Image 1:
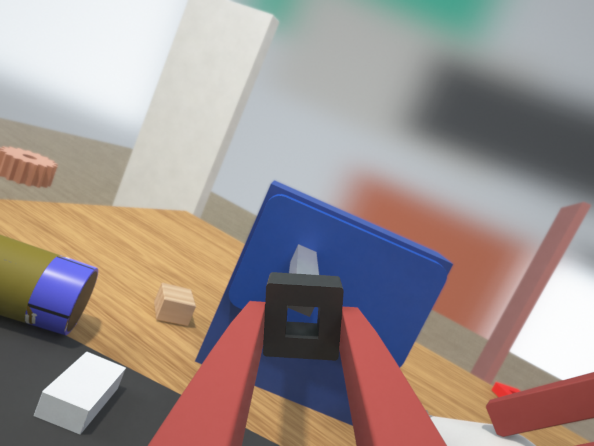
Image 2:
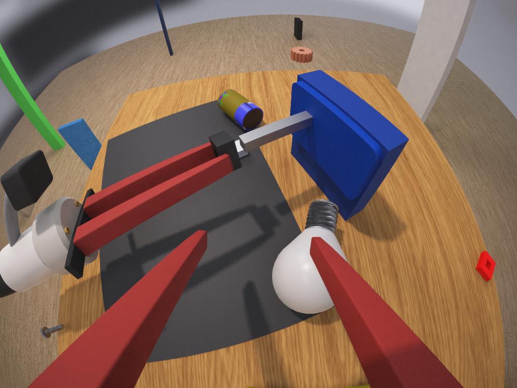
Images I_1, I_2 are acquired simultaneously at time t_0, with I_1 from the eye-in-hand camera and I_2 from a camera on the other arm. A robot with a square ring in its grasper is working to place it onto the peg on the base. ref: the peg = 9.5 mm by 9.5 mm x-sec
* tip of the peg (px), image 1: [303, 299]
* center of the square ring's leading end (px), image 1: [302, 307]
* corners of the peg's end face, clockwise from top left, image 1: [295, 282], [321, 293], [309, 317], [284, 306]
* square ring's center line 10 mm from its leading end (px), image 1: [302, 319]
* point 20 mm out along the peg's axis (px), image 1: [302, 322]
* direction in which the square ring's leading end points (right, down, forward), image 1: [0.01, -0.16, 0.99]
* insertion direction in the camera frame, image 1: [0.01, -0.17, 0.99]
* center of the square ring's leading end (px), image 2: [232, 148]
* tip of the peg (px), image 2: [242, 144]
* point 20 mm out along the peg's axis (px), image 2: [217, 154]
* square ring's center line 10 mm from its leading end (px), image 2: [220, 153]
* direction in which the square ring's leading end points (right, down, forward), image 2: [0.88, -0.42, 0.22]
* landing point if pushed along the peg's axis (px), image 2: [242, 144]
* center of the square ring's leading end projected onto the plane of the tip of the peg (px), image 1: [303, 299]

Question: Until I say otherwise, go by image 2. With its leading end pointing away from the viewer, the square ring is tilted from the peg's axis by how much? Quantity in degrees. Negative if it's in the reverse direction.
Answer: 0

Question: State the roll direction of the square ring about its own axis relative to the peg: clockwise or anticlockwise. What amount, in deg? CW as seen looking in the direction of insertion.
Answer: 20 degrees anticlockwise

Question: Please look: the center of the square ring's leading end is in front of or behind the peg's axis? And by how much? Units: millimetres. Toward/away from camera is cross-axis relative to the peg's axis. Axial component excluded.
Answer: 0 mm

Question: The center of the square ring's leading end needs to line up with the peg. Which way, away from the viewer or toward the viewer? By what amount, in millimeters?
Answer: 0 mm

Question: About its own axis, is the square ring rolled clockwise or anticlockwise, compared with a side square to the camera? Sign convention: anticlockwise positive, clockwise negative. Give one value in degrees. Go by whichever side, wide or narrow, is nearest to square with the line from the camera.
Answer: -26
